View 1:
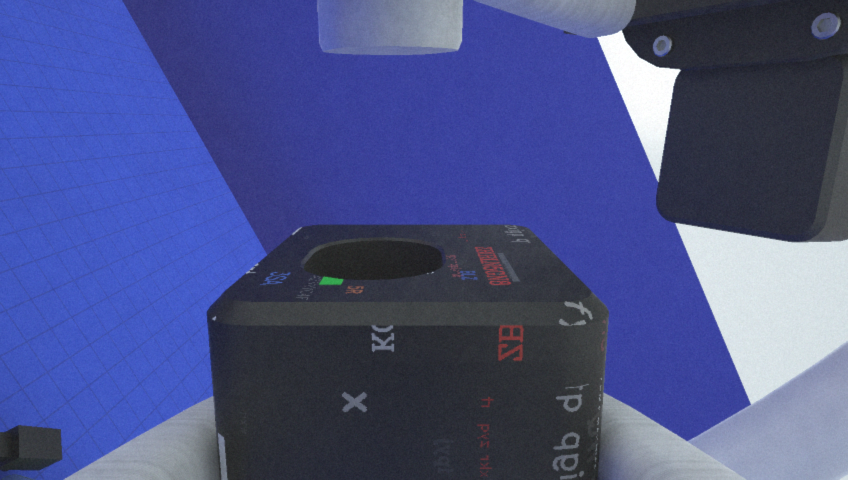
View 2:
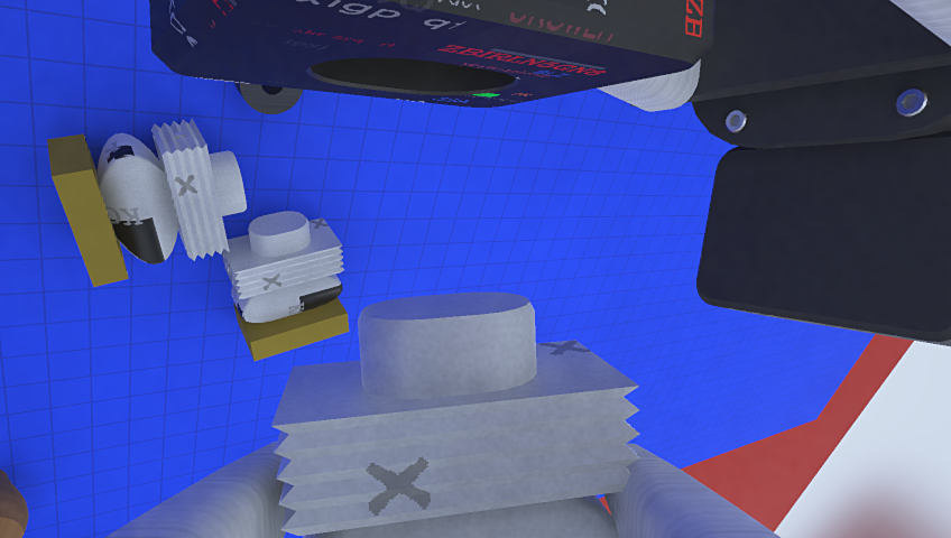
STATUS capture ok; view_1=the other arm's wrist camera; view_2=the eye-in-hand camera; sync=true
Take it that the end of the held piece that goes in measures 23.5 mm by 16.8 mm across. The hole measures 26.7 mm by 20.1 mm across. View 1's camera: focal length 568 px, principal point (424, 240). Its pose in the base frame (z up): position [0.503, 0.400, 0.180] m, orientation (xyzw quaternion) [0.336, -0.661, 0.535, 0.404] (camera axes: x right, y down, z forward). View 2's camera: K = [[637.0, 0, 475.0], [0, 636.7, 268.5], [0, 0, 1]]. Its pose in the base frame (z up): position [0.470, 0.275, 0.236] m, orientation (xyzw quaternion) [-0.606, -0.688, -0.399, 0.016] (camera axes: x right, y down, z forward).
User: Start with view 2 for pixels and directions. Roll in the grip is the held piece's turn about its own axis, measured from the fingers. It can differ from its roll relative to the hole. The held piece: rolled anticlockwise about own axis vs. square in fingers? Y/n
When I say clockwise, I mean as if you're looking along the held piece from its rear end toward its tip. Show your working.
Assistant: Across its tip, its midline runs from (362, 311) to (526, 298)
Square in the fingers, that would run from (363, 308) to (528, 300)
So it's rolled about 10° clockwise
Final answer: No
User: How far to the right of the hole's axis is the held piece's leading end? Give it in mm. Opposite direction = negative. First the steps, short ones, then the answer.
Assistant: Tip at (446, 304), hole at (416, 79)
Gap along the axis ≈ 29.2 mm
Pushed straight in, it lands at (447, 79)
Its miss has a component of 31.2 px to the right
Scale that way ≈ 7.82 px/mm
Offset = 31.2 / 7.82 = 4.0 mm
Final answer: 4.0
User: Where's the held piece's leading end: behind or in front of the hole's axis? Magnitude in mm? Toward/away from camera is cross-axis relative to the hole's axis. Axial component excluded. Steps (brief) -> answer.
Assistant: View 2: tip at (446, 304), hole at (416, 79)
View 1: tip at (388, 51), hole at (375, 255)
Let g be the gap along the axis, d the offset away from view 2's camera, and s the offset to the right in view 2
s ≈ 4.0 mm
In view 2 it looks 28.6 mm out along the axis: 0.98 g + 0.18 d = 28.6
In view 1 it looks 2.2 mm across the axis (right is positive): -0.9 d + 0.43 s = 2.2
Solving: g = 29.3 mm, d = -0.5 mm
Final answer: In front, 0.5 mm
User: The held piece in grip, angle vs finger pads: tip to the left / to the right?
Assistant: Left
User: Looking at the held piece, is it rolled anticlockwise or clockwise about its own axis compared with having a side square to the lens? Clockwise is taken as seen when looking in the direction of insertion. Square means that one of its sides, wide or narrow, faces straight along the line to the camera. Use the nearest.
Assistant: Clockwise
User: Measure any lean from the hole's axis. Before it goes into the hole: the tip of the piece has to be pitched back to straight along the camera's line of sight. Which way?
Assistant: Away from the lens
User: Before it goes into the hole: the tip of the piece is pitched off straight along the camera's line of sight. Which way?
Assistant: Toward the lens
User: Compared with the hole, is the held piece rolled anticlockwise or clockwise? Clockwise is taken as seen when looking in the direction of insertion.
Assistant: Anticlockwise
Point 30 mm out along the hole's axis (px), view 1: (372, 47)
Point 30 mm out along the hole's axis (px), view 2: (416, 309)
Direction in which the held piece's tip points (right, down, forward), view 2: [-0.05, -0.99, -0.14]
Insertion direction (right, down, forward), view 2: [0.01, -0.99, -0.11]
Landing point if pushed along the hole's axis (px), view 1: (390, 260)
